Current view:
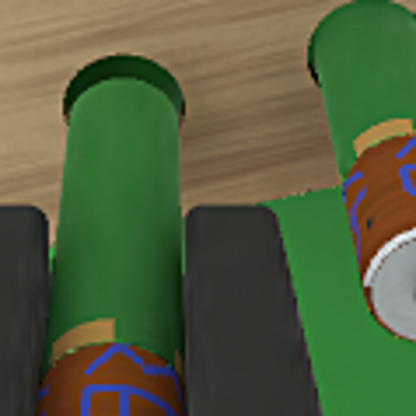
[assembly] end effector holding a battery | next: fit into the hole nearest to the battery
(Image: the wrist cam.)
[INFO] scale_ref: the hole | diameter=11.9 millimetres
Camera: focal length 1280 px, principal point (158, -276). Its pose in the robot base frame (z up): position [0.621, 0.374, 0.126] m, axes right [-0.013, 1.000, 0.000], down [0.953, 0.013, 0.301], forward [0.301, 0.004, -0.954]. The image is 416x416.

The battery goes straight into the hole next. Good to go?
Yes. It's lined up and straight, so slide it straight in.
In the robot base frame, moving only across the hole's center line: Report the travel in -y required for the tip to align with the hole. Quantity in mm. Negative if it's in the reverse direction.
0
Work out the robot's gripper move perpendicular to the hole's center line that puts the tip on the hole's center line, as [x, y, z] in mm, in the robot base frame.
[0.0, 0.0, 0.0]
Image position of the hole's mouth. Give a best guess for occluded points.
(123, 108)
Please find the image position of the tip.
(123, 123)
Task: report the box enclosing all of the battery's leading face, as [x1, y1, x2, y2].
[71, 78, 176, 168]
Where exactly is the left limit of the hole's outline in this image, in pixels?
(62, 105)
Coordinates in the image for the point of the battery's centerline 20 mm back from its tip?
(117, 272)
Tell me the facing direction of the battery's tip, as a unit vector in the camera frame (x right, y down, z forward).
[0.00, -0.30, 0.95]
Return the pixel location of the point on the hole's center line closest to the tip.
(123, 123)
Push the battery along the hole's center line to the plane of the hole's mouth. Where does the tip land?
(124, 108)
